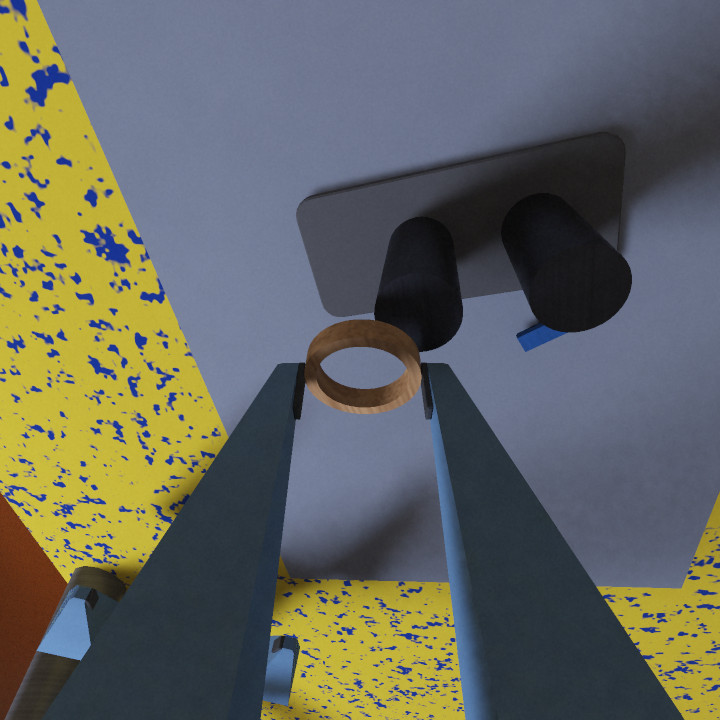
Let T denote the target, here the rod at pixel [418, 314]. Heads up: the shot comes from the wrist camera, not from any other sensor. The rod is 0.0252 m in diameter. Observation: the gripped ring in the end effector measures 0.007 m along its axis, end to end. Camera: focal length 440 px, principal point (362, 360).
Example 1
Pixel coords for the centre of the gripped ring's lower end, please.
(363, 360)

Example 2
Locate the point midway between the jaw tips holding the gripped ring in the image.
(362, 368)

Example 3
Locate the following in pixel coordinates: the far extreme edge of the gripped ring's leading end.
(359, 395)

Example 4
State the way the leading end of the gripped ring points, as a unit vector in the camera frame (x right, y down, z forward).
[0.04, -0.73, 0.68]

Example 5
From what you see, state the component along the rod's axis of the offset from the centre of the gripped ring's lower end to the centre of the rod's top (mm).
4.2 mm

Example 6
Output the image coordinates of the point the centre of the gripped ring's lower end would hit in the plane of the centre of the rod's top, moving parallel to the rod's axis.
(365, 353)

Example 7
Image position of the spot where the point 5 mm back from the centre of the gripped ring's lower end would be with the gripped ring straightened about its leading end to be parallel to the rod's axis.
(361, 370)

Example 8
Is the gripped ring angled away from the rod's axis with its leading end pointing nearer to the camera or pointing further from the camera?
nearer

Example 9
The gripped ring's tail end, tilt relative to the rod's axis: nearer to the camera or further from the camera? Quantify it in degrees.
further, 13°

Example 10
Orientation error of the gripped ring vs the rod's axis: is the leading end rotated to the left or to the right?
left

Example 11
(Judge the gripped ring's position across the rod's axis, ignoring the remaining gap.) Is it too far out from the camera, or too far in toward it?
Too far out from the camera, 15.4 mm.

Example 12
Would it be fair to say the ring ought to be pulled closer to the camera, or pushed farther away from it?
pulled
